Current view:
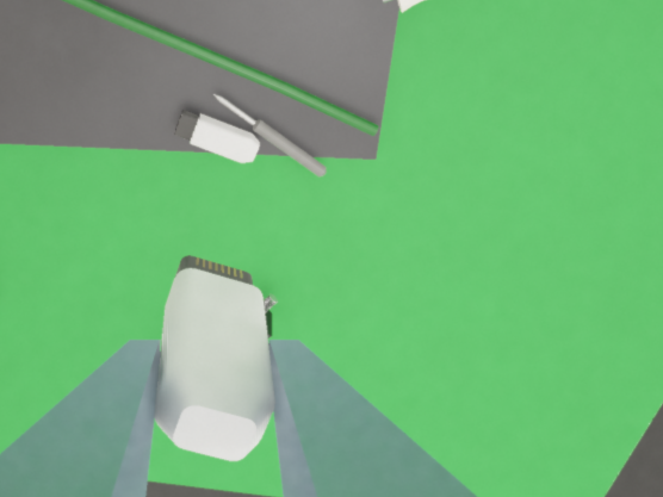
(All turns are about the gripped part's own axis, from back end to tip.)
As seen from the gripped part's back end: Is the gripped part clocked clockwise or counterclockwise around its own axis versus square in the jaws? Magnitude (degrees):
18 degrees clockwise
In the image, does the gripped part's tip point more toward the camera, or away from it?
Away
